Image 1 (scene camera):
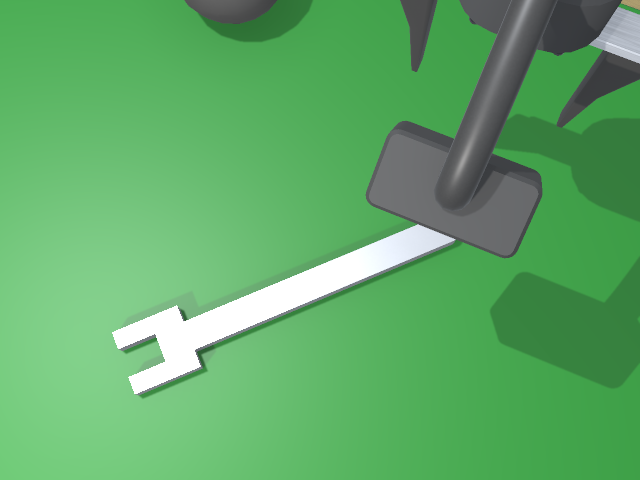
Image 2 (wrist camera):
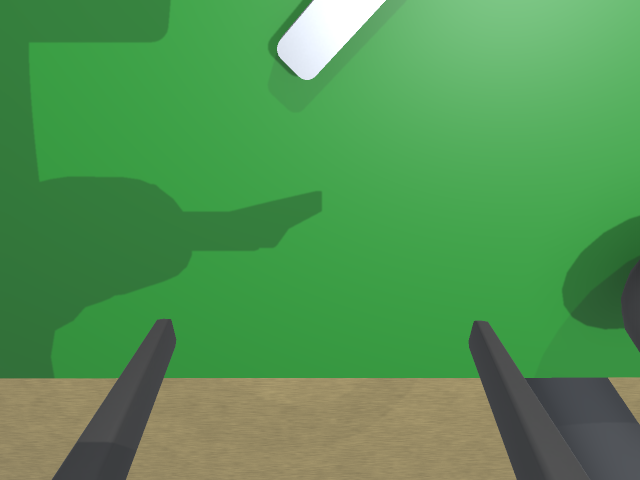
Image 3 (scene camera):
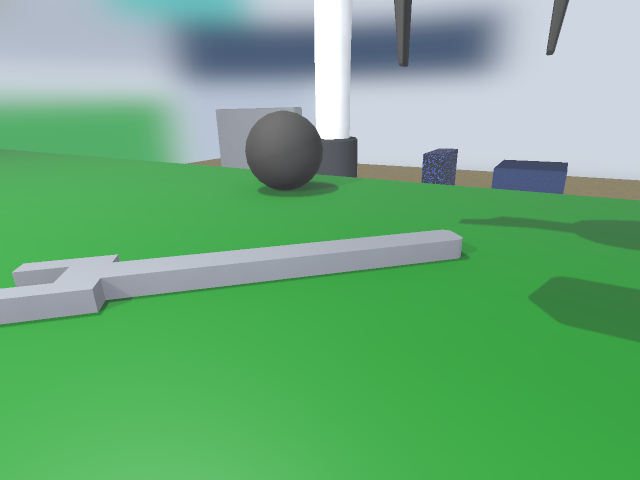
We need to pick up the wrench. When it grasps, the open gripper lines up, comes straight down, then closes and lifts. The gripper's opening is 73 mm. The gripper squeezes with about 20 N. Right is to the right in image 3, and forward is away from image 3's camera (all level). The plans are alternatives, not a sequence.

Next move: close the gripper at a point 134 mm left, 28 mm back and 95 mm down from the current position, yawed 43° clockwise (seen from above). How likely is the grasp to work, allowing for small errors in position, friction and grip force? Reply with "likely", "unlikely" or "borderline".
unlikely

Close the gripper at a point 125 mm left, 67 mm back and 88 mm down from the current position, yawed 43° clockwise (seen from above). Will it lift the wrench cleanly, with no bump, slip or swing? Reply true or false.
true

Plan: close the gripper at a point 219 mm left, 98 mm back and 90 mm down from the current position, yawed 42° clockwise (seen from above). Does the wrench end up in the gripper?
No.

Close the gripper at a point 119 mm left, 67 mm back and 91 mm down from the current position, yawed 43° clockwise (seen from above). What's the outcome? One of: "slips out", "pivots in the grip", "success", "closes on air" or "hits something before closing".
success

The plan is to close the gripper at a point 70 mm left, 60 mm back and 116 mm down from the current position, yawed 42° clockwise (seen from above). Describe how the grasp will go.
A finger hits the table on the way in.

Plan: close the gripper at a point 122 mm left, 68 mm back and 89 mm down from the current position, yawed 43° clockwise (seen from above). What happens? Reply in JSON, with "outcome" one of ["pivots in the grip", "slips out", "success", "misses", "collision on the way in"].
{"outcome": "success"}

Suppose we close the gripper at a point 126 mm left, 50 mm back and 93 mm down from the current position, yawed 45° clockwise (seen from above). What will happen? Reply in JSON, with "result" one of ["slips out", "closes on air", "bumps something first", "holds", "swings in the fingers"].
{"result": "holds"}

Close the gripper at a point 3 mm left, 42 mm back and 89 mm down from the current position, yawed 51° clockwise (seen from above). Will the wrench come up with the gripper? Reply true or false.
false

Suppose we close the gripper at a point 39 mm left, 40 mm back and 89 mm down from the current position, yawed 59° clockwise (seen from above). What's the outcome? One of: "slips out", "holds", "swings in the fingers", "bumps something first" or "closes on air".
swings in the fingers
